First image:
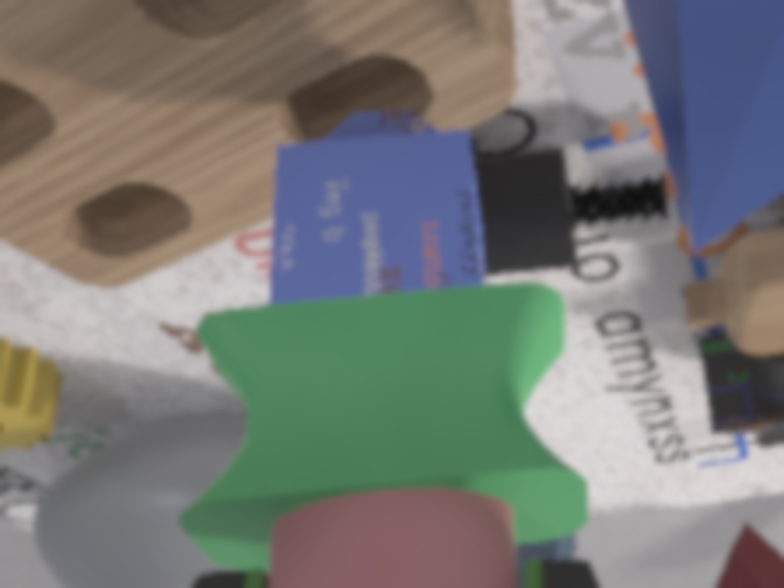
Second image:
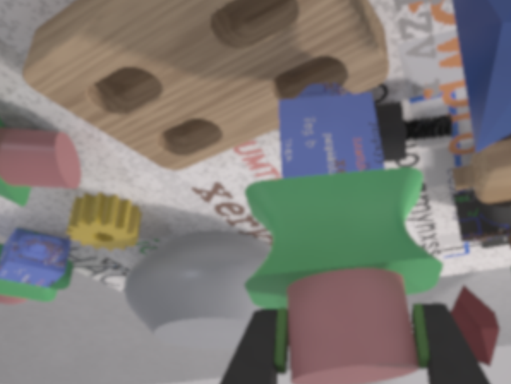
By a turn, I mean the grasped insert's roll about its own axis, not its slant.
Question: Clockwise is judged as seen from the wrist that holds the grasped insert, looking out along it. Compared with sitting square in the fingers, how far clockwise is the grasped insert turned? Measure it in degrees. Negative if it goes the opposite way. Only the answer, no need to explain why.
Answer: 0
